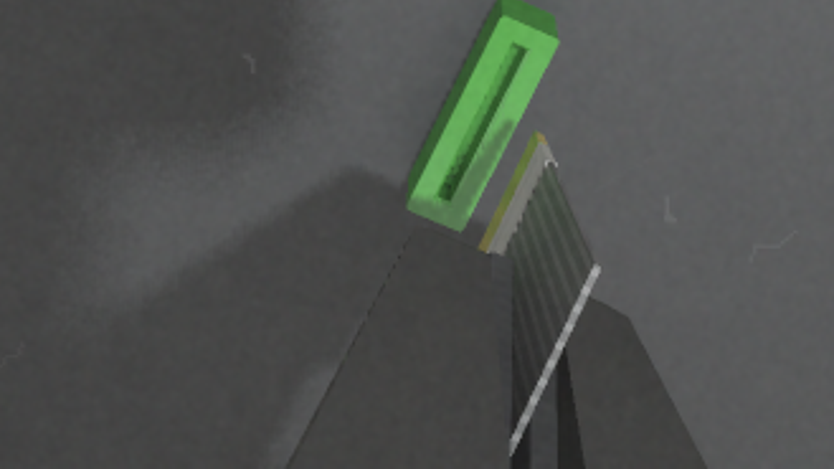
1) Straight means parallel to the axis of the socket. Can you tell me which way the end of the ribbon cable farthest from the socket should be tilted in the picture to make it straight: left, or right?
Left
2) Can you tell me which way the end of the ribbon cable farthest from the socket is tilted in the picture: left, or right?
Right
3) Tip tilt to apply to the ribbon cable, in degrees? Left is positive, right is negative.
-4°
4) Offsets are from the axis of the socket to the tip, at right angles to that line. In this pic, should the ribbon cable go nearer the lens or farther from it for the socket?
Nearer
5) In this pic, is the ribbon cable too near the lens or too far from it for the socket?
Too far
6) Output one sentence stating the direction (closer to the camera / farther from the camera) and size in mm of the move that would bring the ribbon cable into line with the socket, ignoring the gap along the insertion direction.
Move it 3.0 mm closer to the camera.
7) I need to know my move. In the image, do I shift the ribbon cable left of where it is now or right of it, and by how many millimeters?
Left of it, 1.2 mm
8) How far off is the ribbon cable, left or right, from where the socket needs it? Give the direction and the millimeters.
1.2 mm right
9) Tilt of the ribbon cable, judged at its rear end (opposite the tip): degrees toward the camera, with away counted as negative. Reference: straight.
11°
